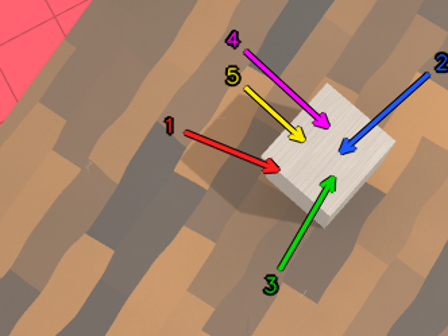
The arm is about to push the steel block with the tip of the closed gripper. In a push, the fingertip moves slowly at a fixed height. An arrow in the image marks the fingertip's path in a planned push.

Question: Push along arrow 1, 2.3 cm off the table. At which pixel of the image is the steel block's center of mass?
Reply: (325, 161)

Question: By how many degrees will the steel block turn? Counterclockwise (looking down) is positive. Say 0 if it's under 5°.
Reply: 19
